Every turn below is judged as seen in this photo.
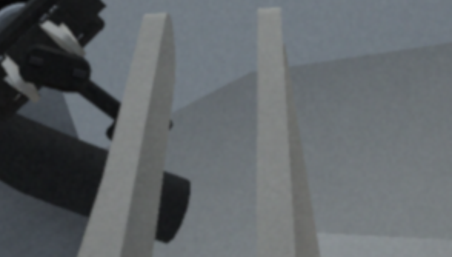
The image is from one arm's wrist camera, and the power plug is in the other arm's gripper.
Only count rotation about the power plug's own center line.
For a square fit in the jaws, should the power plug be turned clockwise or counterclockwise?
Clockwise
